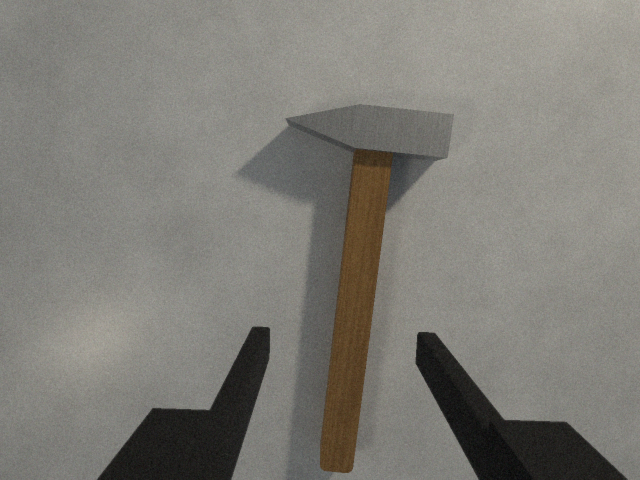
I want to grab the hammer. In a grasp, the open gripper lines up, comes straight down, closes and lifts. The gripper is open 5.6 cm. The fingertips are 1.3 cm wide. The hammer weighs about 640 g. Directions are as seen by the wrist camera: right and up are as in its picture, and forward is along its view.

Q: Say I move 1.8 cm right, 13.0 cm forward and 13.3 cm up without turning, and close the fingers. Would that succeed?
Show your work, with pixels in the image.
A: Open fingertips: [318, 109] and [395, 112]
Their height above the table: 0.6 cm
Way in: a finger hits the hammer at [410, 114].
Answer: No.

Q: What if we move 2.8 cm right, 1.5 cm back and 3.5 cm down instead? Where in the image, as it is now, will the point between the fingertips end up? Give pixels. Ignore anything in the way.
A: [426, 459]

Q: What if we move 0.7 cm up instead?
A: [342, 328]
